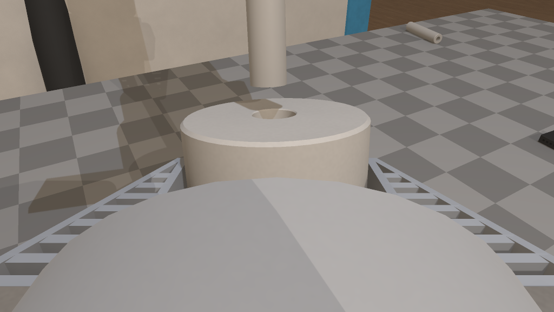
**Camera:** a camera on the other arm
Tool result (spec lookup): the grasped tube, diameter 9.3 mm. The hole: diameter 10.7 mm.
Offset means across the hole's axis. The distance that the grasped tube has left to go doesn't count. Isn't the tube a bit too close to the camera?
No
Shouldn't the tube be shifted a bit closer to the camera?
Yes
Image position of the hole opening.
(274, 113)
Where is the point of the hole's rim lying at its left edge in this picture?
(252, 114)
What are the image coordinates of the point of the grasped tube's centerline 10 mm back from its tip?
(267, 43)
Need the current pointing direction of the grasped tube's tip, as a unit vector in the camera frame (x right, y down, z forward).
[0.03, 0.94, 0.33]
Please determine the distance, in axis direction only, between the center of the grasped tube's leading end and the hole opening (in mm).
6.2
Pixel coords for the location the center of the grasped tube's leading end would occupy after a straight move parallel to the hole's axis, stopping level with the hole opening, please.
(269, 108)
